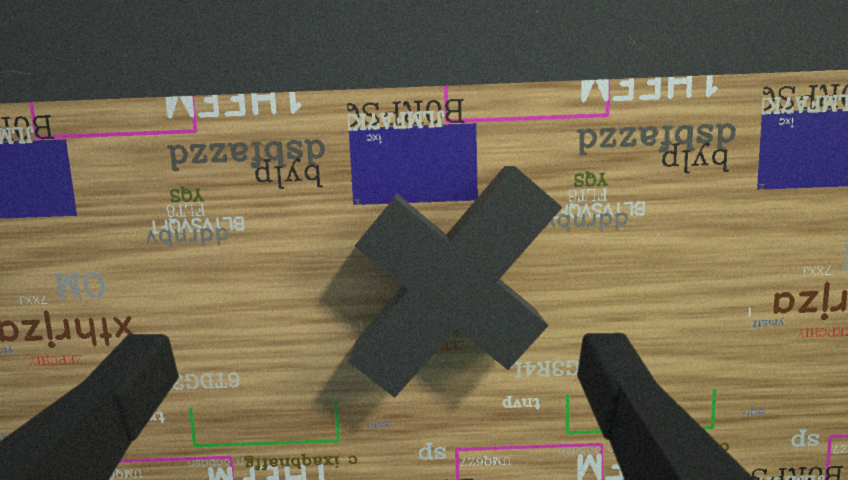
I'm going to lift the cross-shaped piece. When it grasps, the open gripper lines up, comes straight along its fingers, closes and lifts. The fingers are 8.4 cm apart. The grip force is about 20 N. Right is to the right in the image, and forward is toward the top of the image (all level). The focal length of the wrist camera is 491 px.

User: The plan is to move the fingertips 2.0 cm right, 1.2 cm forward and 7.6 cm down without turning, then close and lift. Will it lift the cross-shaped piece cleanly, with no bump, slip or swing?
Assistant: Yes
